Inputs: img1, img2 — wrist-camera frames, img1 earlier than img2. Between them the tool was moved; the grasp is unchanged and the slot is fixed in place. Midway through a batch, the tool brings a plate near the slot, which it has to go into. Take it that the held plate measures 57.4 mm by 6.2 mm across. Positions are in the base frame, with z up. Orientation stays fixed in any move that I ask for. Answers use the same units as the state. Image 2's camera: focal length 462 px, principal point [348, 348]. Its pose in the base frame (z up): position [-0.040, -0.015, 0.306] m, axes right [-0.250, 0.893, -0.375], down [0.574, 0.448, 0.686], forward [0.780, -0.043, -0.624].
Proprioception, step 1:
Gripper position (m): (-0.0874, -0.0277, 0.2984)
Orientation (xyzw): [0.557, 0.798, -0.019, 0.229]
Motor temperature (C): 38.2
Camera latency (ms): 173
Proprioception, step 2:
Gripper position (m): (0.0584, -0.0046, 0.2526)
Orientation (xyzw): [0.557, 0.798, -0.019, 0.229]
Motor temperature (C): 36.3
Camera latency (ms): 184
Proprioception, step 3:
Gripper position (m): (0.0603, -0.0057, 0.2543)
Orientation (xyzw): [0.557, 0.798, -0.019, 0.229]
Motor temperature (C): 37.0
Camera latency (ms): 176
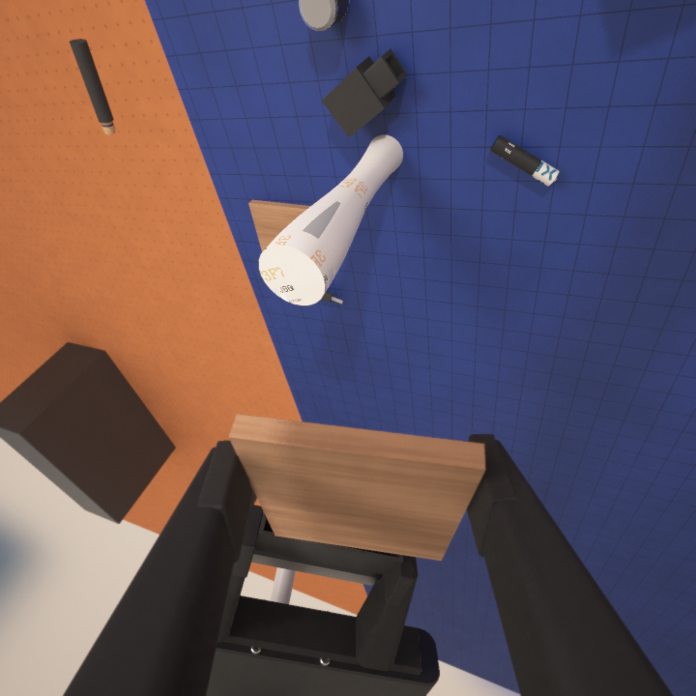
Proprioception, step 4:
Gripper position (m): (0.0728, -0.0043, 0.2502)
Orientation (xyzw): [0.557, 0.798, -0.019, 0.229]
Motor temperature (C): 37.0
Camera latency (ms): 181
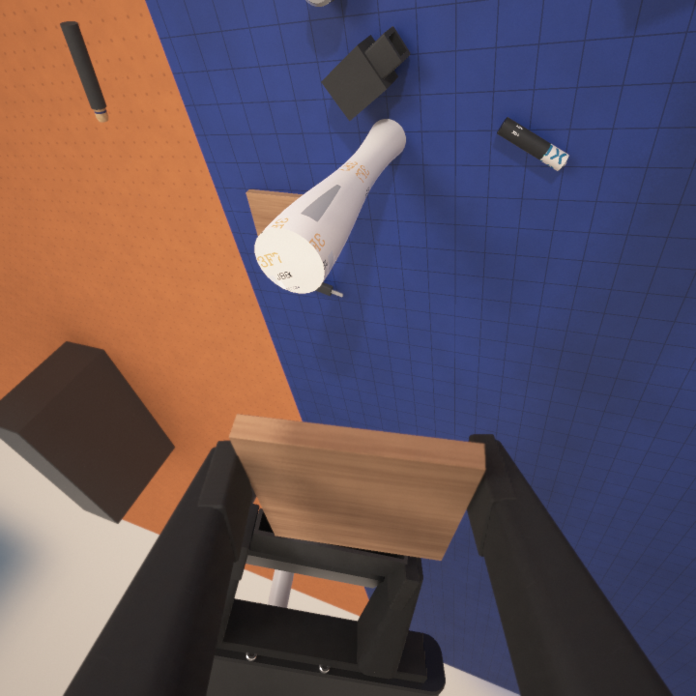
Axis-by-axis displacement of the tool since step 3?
(0.0125, 0.0014, -0.0041)

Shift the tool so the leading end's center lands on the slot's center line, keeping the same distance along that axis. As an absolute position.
(0.0727, -0.0100, 0.2469)

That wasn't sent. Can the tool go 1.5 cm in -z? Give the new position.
(0.0728, -0.0043, 0.2352)

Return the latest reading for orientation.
[0.557, 0.798, -0.019, 0.229]
